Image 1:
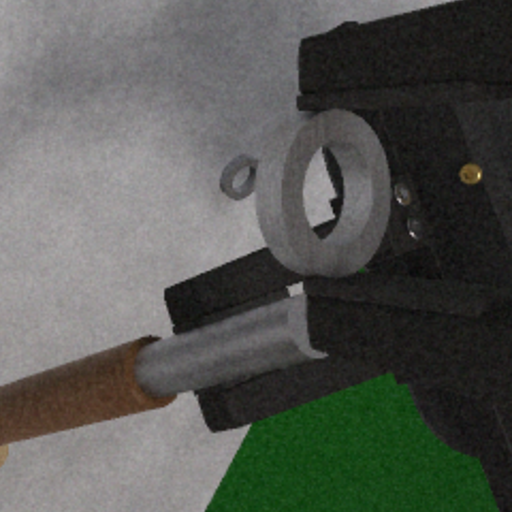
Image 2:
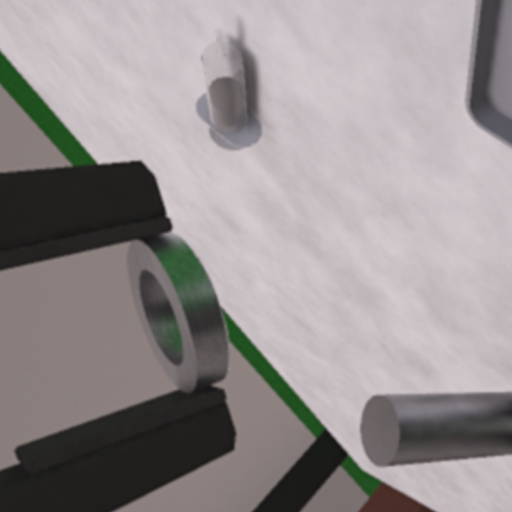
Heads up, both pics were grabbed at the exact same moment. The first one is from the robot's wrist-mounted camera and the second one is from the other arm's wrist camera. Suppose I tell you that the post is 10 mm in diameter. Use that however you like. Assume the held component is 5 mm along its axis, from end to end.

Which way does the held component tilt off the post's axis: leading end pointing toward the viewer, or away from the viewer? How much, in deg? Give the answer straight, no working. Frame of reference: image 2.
1° toward

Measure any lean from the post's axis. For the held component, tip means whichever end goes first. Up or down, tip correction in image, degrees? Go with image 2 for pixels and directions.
Down 19°

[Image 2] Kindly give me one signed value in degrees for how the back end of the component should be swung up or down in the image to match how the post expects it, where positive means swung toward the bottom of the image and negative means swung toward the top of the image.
-19°

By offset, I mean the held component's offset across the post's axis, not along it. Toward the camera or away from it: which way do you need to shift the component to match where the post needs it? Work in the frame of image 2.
Toward

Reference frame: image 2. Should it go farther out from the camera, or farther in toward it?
Farther in toward the camera, 14.0 mm.
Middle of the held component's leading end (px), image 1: (310, 192)
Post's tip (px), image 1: (312, 325)
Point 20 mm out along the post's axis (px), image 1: (417, 294)
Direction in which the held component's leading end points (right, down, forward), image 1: [-0.64, 0.02, 0.77]
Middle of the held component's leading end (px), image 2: (194, 308)
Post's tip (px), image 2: (379, 430)
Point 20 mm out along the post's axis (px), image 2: (238, 438)
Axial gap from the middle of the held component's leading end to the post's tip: 20.5 mm
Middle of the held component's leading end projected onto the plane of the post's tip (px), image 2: (329, 315)
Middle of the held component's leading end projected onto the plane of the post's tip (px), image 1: (211, 236)

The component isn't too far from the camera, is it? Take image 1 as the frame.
No, it isn't.

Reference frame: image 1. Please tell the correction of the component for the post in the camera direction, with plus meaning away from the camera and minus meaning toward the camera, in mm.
+13.3 mm
